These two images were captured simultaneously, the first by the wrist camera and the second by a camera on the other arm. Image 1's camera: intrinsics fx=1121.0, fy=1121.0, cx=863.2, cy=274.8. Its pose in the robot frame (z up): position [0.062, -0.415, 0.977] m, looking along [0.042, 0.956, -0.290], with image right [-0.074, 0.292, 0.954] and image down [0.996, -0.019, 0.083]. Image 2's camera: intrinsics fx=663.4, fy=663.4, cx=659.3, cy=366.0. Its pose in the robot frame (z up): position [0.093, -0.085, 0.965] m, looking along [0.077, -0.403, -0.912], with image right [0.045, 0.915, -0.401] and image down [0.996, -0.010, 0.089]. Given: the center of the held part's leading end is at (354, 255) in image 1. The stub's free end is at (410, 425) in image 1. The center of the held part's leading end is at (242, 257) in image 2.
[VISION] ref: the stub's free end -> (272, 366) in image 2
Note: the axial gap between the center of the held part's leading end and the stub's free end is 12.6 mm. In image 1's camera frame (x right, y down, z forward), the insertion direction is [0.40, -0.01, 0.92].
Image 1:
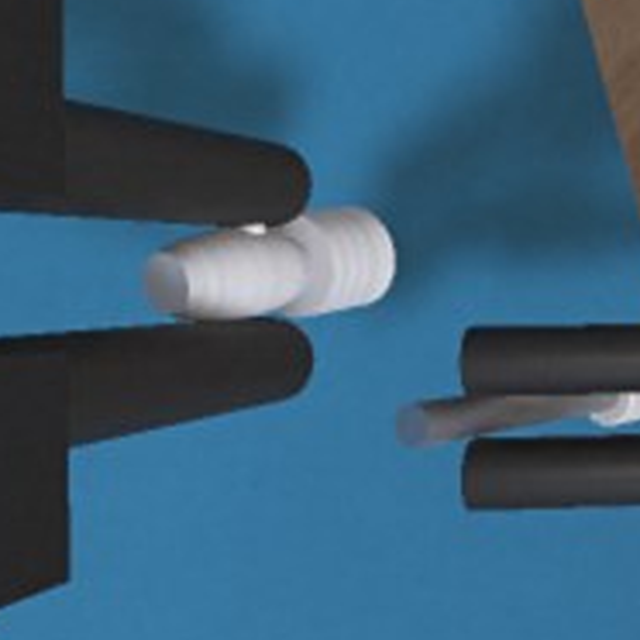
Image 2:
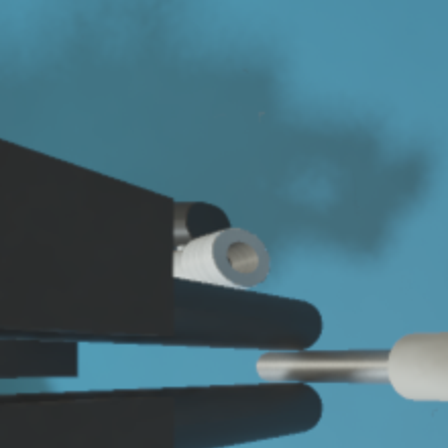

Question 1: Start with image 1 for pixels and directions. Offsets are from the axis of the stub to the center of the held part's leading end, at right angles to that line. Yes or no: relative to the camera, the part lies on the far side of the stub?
No
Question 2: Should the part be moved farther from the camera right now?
Yes
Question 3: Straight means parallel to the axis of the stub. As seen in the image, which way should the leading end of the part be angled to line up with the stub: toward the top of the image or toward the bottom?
bottom
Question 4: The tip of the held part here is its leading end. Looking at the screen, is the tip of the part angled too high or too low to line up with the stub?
Too high
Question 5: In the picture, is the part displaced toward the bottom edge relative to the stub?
No
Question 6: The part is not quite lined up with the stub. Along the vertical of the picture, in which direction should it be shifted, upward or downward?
Downward
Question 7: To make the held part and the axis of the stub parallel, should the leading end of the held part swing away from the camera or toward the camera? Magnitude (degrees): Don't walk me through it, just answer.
toward, 5.0 degrees
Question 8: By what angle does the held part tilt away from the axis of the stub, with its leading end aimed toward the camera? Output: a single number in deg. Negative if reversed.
-5.0
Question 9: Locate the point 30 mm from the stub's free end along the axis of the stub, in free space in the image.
(258, 452)
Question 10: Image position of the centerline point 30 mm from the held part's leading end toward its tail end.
(197, 279)
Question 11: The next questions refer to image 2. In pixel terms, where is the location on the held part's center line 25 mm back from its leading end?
(187, 273)
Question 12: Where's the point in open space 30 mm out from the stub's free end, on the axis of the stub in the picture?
(213, 366)
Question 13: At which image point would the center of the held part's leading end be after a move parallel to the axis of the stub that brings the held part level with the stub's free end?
(268, 253)
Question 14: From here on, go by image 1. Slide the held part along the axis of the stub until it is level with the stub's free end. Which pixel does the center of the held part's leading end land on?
(413, 256)
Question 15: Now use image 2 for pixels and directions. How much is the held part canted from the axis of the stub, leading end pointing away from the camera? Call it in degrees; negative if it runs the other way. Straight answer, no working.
6.4
